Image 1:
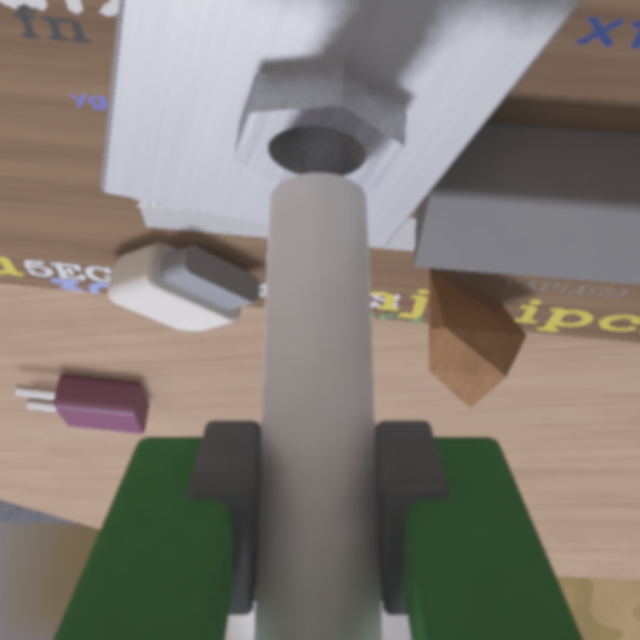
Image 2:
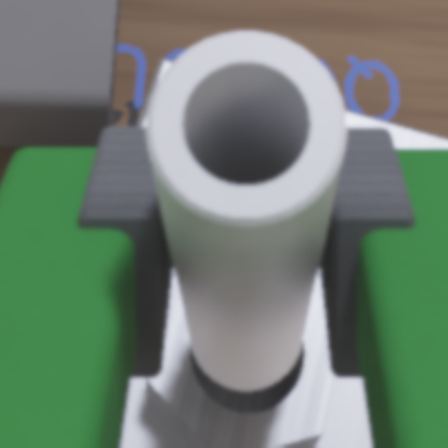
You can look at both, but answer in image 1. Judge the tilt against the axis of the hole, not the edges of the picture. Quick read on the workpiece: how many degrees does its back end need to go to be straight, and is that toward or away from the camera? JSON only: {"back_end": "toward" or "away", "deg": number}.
{"back_end": "away", "deg": 5}

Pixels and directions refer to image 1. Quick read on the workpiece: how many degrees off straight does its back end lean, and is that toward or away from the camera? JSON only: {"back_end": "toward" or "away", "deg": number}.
{"back_end": "toward", "deg": 5}

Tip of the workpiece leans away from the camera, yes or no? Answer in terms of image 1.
Yes

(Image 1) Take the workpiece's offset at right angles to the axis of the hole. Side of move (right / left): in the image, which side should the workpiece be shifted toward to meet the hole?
Left

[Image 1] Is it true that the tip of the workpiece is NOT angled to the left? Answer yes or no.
no

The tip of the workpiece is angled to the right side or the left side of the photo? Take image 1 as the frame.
It is angled to the left side.

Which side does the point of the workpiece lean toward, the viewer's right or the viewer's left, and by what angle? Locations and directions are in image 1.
The viewer's left, 5°
